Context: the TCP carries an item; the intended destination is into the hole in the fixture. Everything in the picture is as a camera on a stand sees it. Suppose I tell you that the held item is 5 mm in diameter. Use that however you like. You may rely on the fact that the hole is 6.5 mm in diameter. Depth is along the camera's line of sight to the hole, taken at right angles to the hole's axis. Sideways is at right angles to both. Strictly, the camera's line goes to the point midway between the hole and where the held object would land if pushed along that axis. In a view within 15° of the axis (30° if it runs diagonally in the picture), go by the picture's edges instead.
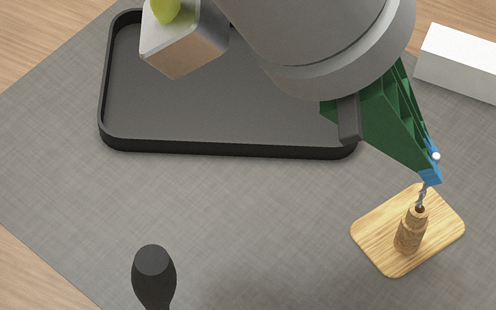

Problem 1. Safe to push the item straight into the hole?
Not yet. Shift the item 0.20 cm right and 0.32 cm to the far side. Then push it straight in.
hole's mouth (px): (419, 208)
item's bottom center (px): (417, 205)
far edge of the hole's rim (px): (421, 204)
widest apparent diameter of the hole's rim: 11 px
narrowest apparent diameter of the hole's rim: 9 px
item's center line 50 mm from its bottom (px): (434, 161)
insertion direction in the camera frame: [-0.03, 0.54, 0.84]
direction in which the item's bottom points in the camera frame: [-0.03, 0.55, 0.84]
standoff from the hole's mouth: 0.79 cm
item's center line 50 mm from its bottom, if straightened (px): (434, 161)
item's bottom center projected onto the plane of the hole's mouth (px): (415, 211)
